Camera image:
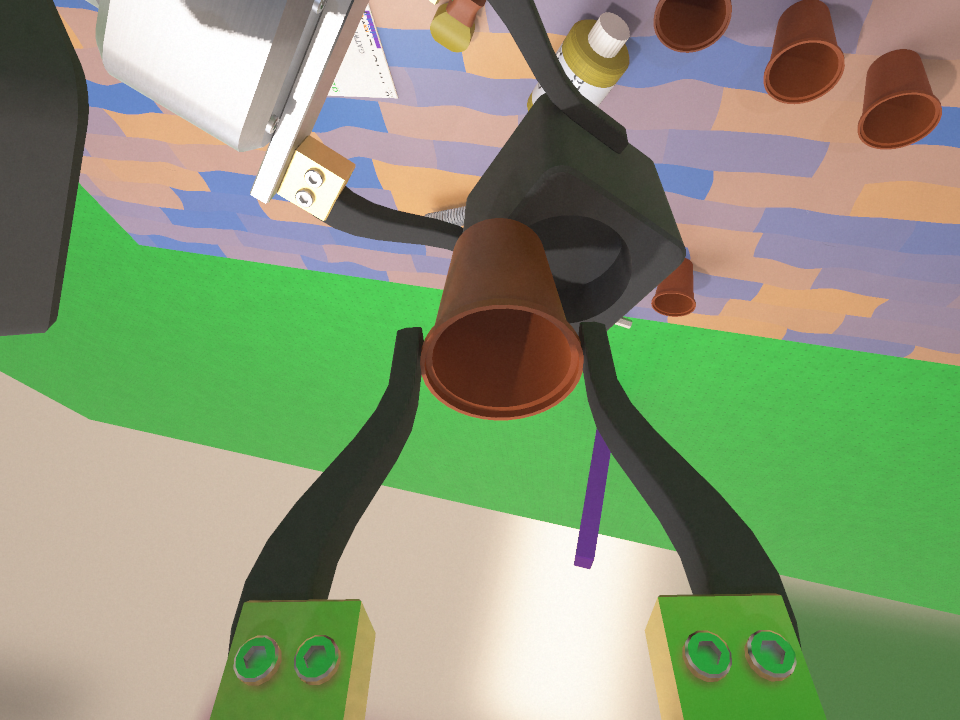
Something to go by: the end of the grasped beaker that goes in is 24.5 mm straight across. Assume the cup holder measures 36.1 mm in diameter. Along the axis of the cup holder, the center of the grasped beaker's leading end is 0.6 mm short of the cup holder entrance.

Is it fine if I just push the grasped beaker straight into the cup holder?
Not yet. Tilt the grasped beaker's back end 2 degrees left, pivoting on its tip. Move the grasped beaker 17 mm right and 7 mm to the far side. Then guide it straight in.
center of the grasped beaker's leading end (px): (498, 258)
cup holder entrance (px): (564, 273)
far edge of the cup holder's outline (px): (563, 323)
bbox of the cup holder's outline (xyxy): [498, 215, 631, 323]
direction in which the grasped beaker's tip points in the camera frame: [0.01, -0.70, 0.71]
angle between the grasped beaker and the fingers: 0 degrees
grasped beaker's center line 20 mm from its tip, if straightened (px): (496, 306)
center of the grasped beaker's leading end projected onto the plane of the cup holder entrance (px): (498, 257)
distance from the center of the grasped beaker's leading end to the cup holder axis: 19 mm
